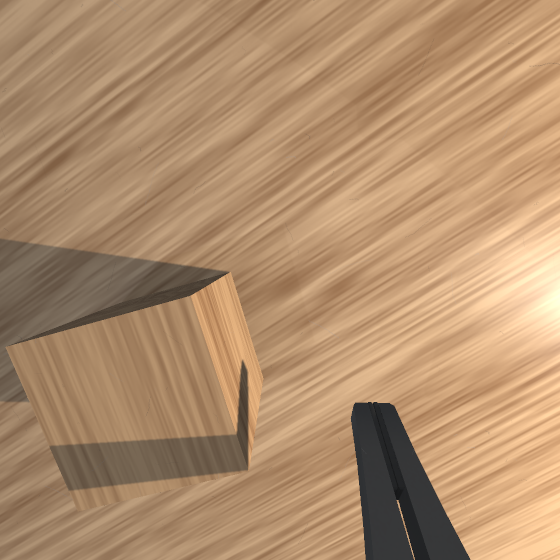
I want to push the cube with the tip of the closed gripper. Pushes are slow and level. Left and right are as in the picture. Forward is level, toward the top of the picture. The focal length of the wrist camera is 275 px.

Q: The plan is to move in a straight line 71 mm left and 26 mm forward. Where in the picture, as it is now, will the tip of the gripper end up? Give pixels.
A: [156, 331]

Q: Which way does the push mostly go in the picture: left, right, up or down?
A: left

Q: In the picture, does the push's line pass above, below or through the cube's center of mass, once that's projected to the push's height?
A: Above it

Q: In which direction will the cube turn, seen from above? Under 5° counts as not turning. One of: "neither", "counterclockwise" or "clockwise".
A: counterclockwise

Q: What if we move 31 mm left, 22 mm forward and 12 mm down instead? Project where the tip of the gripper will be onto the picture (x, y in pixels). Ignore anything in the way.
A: [279, 331]

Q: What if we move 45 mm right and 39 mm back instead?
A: [494, 512]

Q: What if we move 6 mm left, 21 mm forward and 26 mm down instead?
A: [338, 323]

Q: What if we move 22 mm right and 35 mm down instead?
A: [395, 362]

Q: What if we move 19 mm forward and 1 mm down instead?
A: [372, 352]

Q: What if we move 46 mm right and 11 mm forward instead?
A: [513, 379]

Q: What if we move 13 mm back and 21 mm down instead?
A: [353, 406]
